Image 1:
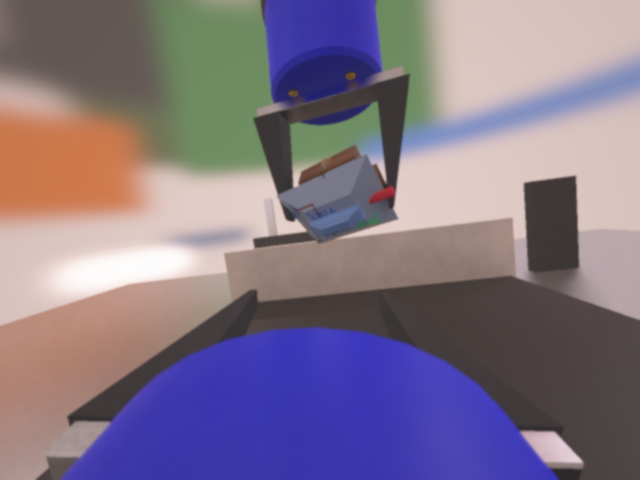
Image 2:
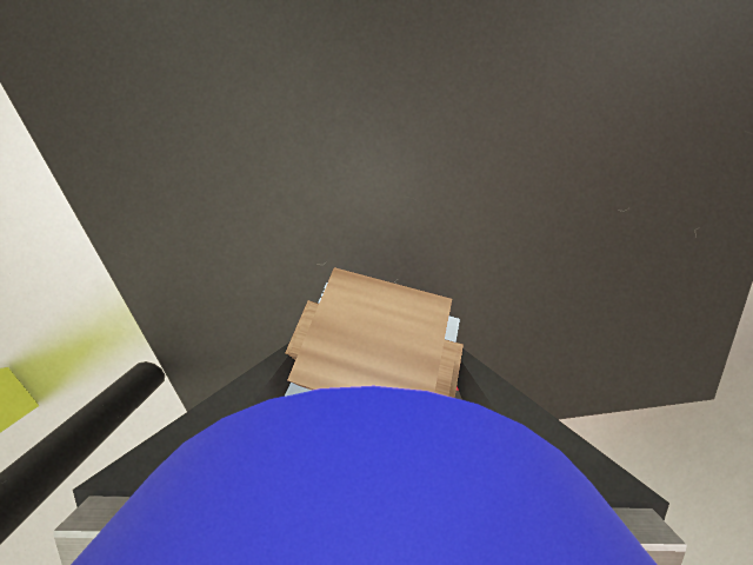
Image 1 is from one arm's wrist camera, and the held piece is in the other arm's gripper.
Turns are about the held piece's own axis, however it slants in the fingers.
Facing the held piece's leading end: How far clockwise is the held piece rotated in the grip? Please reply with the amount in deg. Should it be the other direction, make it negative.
-15
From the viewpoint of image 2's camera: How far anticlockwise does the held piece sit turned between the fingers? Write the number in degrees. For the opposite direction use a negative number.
-15
